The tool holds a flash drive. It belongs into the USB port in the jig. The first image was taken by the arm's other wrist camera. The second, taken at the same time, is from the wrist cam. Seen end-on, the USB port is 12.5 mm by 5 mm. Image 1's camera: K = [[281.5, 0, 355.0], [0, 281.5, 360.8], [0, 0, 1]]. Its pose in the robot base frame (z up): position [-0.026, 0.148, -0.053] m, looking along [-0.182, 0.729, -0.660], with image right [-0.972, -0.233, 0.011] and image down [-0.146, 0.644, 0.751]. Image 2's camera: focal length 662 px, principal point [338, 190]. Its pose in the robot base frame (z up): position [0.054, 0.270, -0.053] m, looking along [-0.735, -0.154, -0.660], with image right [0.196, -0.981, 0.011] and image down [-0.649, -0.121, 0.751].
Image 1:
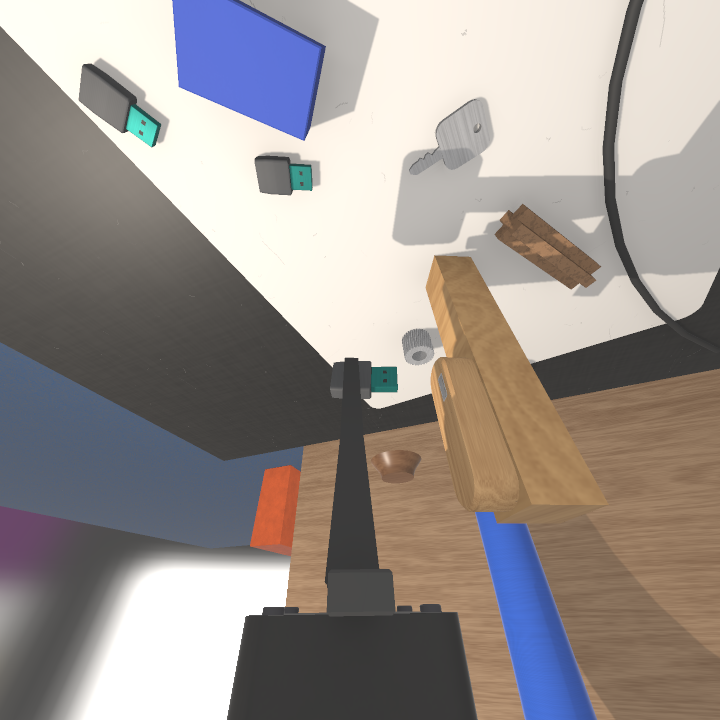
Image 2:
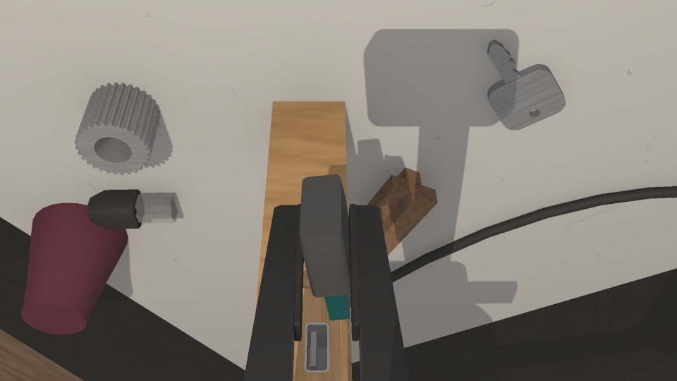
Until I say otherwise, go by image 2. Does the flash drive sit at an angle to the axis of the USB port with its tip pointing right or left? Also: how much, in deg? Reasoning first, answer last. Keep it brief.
Tip at [339, 297]
30 mm back along its center line: [321, 205]
If it were straight, that would be at [342, 212]
The difference has a component of 21.0 px left
At about 5.25 px/mm, that's 21.0 / 5.25 = 4.0 mm
Its back end leans asin(4.0 / 30) = 8° that way, so its tip points right
Answer: Right, 8 degrees
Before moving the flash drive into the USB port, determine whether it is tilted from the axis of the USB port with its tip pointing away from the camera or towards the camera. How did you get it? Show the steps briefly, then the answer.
If it were straight, the flash drive would be seen about 32° from end-on
It's seen about 37° from end-on
Its back end leans 37 - 32 = 5° away from the camera, so its tip points towards the camera
Answer: Towards
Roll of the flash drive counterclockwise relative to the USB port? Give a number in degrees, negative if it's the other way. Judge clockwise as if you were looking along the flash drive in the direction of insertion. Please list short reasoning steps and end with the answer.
Across its tip, its midline runs from [329, 298] to [349, 297]
Matched to the USB port, that would run from [329, 298] to [349, 297]
So it's rolled about 0°
Answer: 0
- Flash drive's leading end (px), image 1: [397, 379]
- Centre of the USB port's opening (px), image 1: [442, 386]
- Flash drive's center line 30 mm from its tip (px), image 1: [333, 379]
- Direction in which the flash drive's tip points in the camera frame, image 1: [1.00, -0.01, -0.10]
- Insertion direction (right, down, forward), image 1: [1.00, 0.03, 0.05]
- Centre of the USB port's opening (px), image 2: [317, 346]
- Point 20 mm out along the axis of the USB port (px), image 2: [316, 304]
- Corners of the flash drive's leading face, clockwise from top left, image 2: [329, 277], [349, 275], [350, 319], [329, 321]
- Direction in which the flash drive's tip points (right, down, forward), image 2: [0.12, 0.70, 0.70]
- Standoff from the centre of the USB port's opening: 22.9 mm
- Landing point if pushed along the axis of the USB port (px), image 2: [338, 347]
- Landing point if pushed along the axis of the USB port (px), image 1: [445, 380]
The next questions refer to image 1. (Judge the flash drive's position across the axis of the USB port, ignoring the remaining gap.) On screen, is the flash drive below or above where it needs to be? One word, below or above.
above
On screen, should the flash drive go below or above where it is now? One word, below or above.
below
